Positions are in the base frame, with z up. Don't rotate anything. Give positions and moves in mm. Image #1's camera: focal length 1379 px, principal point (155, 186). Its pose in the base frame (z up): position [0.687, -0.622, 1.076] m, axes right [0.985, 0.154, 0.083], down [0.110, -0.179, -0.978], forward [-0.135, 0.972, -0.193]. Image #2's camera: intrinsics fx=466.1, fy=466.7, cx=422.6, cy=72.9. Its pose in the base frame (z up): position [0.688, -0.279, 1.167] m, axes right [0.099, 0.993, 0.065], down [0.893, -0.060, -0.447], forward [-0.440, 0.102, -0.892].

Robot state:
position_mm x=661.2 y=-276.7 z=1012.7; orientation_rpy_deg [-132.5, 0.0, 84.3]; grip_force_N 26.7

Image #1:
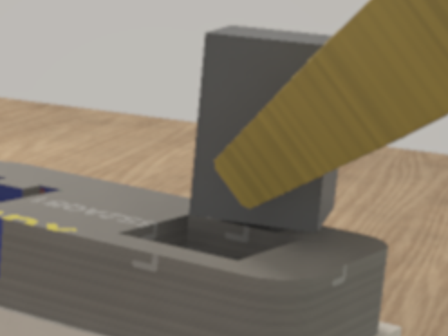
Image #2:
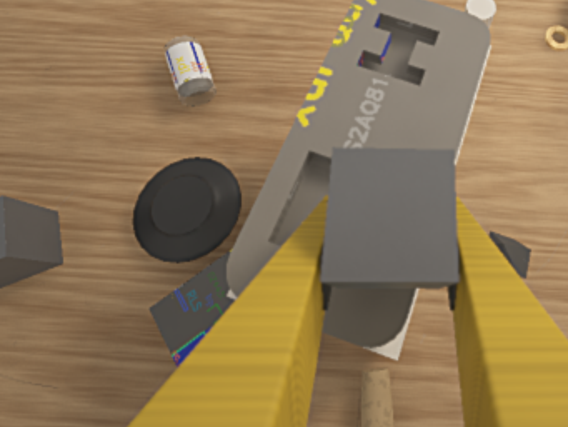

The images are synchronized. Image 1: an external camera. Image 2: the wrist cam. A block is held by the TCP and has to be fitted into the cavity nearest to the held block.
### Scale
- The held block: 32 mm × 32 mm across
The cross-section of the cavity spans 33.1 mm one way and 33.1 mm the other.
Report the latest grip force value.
26.7 N
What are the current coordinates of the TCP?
x=661.2 y=-276.7 z=1012.7
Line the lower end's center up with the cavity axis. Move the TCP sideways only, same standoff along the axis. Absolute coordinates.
x=650.3 y=-295.9 z=1012.7
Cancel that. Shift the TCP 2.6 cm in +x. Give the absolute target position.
x=687.2 y=-276.7 z=1012.7
